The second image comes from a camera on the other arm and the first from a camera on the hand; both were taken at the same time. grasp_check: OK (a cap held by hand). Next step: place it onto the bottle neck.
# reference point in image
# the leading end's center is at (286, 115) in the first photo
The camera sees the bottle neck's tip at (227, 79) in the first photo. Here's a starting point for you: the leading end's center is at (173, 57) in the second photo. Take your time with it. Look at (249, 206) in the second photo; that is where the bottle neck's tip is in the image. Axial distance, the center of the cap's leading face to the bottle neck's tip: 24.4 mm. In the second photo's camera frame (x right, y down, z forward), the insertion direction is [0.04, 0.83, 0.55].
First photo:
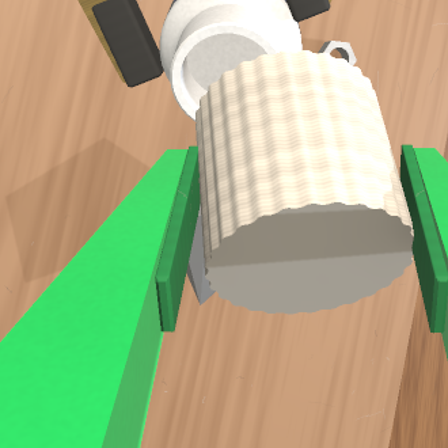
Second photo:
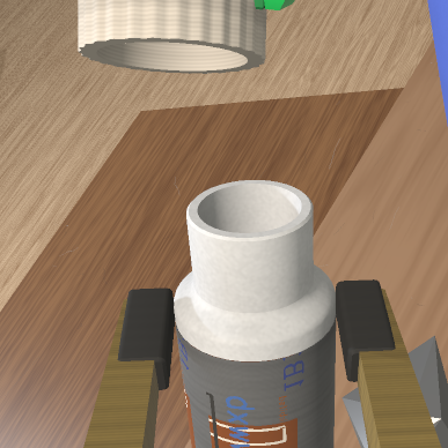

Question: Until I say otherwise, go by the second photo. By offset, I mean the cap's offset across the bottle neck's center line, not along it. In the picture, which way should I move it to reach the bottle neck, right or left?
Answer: right
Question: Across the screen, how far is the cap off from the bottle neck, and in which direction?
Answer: 9.7 mm to the left
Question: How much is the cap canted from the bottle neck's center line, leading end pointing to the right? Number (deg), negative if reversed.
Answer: -6
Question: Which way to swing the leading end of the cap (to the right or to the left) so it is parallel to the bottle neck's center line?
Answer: right
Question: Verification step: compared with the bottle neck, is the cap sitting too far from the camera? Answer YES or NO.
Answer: YES
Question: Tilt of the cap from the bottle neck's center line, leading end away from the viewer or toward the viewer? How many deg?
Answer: 27° toward
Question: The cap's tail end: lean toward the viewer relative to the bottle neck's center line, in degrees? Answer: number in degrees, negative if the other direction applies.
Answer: -27
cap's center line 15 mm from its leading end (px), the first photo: (301, 200)
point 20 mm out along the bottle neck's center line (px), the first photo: (223, 122)
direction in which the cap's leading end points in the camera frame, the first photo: [-0.12, -0.73, 0.67]
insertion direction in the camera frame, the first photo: [-0.02, -0.35, 0.94]
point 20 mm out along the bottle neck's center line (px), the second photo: (242, 86)
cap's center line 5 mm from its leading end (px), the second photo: (173, 22)
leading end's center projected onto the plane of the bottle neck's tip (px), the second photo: (189, 207)
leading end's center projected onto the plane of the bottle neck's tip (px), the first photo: (281, 63)
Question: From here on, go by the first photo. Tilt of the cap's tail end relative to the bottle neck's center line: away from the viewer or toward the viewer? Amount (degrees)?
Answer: 27° away
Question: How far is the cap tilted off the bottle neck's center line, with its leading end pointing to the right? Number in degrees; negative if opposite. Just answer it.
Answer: -6
